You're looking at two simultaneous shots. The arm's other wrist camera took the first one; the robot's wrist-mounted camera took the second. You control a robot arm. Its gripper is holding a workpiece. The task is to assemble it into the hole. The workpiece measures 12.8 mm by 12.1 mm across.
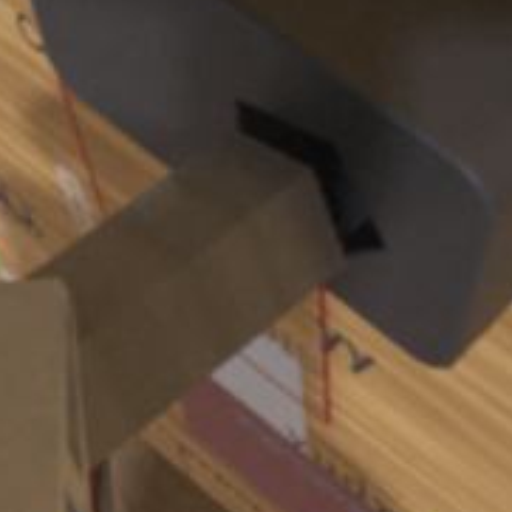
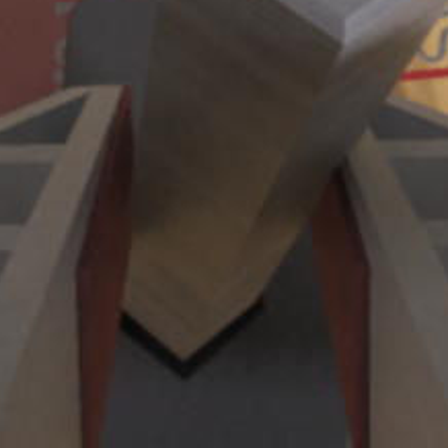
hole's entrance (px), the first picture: (303, 187)
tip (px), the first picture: (286, 204)
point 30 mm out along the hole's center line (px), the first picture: (8, 469)
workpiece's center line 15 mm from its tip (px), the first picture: (133, 320)
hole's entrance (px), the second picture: (183, 281)
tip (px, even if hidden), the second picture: (183, 278)
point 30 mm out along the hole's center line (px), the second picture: (166, 191)
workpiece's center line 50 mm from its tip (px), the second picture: (280, 15)
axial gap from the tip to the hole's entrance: 2 mm
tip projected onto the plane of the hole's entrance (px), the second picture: (184, 282)
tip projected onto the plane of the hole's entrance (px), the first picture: (304, 187)

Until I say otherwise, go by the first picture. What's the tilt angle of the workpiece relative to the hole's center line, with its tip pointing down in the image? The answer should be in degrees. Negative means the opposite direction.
5.7

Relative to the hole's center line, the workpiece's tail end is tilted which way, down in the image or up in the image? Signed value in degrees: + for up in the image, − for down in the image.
5.7

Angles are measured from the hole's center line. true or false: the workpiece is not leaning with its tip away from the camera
false
